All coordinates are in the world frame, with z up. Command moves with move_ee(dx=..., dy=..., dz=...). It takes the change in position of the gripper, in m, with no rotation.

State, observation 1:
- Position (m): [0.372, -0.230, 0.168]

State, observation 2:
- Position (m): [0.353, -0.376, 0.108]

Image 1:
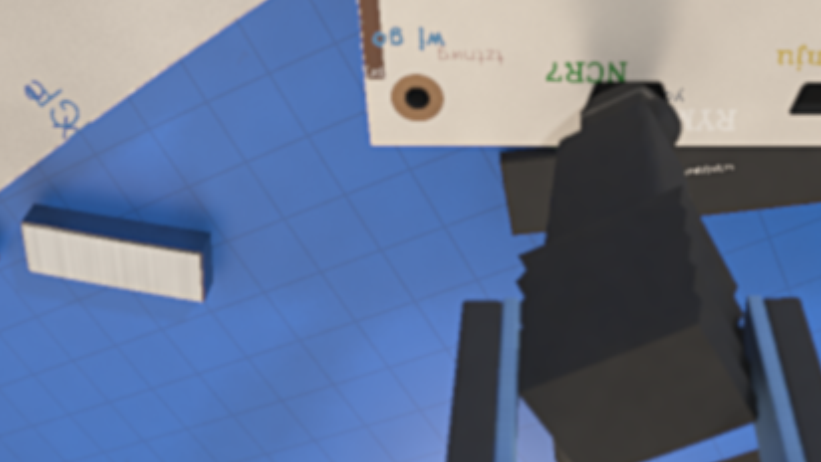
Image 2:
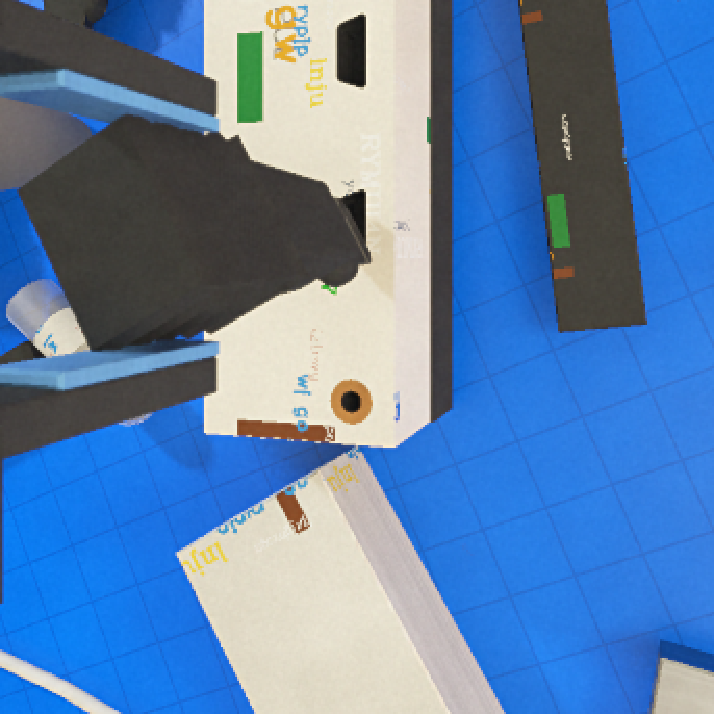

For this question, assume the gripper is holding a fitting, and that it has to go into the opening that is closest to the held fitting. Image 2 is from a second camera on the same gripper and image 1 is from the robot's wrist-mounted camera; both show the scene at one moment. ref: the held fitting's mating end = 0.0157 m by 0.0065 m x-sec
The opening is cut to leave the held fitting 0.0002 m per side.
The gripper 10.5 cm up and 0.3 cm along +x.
move_ee(dx=0.003, dy=0.000, dz=0.105)
